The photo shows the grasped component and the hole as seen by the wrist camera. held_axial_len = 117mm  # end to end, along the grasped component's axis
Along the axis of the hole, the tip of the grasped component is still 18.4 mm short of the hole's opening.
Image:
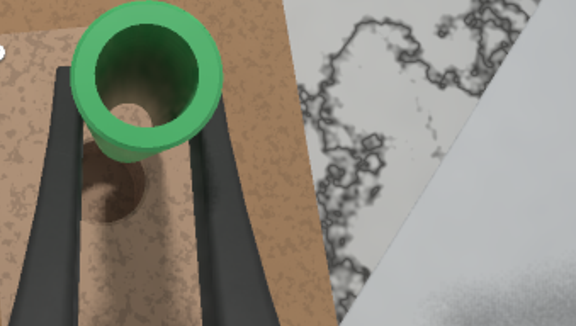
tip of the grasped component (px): [128, 127]
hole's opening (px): [103, 180]
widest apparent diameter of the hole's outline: 84 px
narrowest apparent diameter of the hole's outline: 83 px
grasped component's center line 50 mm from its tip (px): [132, 114]
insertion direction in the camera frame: [-0.09, 0.21, 0.97]
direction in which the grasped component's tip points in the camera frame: [0.00, 0.08, 1.00]
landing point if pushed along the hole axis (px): [120, 139]
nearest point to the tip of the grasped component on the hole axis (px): [109, 171]
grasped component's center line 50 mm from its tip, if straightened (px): [155, 81]

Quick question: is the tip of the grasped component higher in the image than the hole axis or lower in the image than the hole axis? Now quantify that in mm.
higher, 11 mm

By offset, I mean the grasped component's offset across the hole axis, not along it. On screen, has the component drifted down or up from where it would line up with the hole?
Up

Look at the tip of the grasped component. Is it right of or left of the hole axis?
right

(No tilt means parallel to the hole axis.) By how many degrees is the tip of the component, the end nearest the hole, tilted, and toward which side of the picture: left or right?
5° to the right

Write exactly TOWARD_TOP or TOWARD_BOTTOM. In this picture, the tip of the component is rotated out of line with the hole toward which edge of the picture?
TOWARD_TOP
